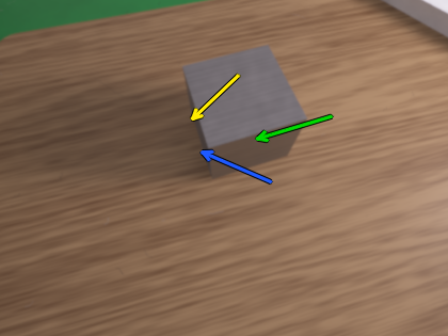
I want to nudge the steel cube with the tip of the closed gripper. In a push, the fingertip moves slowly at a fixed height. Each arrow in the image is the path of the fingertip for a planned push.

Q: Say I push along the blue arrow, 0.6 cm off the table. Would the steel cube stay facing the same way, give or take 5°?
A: No.
